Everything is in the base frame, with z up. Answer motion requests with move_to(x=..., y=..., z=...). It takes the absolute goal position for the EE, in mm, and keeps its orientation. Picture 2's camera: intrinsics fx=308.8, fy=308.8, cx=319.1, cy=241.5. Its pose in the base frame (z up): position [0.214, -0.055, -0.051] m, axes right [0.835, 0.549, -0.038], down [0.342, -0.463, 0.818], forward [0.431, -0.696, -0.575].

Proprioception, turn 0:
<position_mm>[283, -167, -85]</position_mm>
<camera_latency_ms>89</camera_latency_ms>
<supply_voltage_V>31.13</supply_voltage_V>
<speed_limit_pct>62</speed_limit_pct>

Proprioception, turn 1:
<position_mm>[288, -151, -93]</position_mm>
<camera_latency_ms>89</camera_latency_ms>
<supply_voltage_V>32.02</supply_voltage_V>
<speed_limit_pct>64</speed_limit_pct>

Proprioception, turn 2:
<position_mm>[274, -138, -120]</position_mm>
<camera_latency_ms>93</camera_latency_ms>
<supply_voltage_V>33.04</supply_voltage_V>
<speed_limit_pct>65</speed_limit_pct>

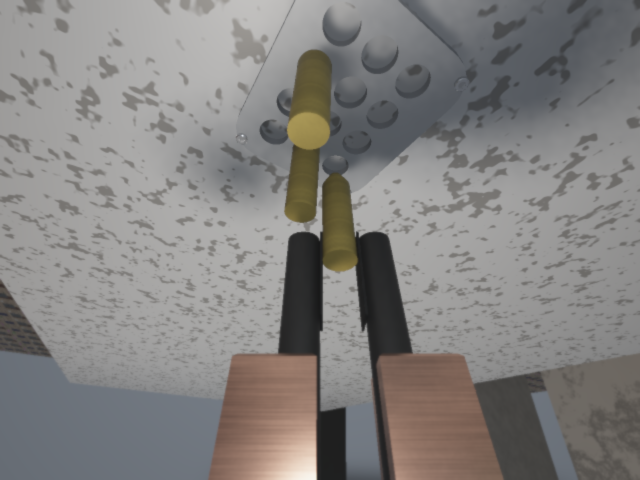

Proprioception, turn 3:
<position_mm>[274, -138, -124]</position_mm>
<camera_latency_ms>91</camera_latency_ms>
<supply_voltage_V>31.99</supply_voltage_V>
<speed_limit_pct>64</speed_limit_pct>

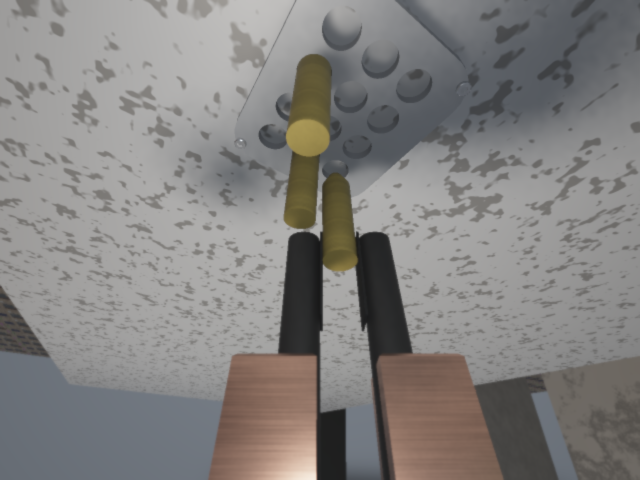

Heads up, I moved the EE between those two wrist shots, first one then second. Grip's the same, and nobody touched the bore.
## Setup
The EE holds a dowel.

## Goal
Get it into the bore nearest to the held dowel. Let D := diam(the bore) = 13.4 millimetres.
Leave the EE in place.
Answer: move_to(x=274, y=-138, z=-124)

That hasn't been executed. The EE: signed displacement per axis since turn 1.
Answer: [-14, 13, -31]

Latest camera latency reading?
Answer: 91 ms
